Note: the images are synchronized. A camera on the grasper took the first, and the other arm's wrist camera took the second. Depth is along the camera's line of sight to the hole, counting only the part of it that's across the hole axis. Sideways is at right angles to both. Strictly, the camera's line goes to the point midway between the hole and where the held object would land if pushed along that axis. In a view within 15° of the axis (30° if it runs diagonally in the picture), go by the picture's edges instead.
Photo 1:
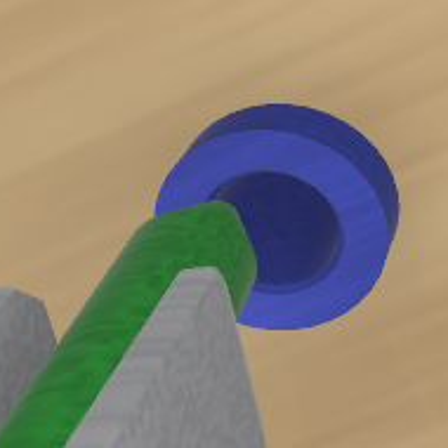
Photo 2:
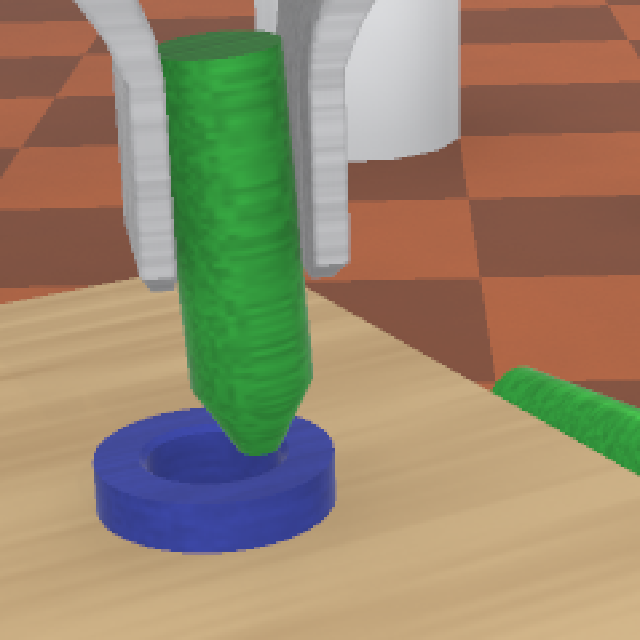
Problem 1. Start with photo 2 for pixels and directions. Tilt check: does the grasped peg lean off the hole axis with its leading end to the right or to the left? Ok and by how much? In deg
Right, 3°
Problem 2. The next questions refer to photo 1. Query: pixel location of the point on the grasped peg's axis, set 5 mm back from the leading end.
(198, 252)
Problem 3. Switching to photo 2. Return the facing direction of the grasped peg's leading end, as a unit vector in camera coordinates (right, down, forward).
[0.09, 0.91, 0.41]
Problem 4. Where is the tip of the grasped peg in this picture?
(259, 446)
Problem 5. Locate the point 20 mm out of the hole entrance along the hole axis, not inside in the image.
(201, 246)
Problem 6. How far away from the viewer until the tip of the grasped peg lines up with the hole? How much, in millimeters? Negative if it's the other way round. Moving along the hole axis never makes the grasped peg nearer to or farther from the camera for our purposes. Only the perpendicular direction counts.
2.8
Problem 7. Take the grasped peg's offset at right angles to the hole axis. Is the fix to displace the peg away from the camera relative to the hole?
Yes
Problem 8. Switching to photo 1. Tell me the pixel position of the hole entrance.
(271, 233)
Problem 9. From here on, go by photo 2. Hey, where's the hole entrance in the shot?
(213, 452)
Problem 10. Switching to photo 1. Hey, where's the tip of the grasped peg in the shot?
(217, 218)
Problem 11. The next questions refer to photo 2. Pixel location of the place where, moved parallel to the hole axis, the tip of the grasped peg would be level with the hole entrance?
(260, 462)
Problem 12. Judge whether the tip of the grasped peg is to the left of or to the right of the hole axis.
Right
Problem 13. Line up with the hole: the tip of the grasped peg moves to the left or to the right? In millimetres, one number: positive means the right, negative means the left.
-4.2
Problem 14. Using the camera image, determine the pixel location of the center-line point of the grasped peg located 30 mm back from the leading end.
(224, 124)
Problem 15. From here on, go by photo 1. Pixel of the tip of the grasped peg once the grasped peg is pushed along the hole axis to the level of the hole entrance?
(224, 208)
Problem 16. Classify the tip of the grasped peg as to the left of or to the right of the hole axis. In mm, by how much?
Left, 5.1 mm
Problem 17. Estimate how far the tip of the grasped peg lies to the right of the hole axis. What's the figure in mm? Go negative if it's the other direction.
-5.1
